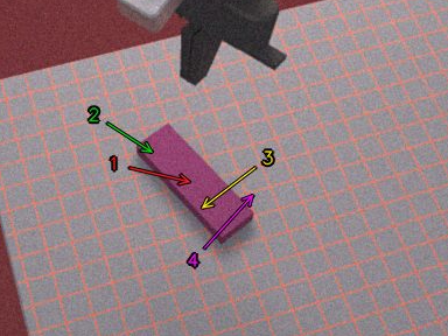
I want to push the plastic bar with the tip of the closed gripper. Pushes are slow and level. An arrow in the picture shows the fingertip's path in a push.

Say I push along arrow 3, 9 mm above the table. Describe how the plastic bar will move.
It slides, and turns clockwise by about 30° (seen from above).
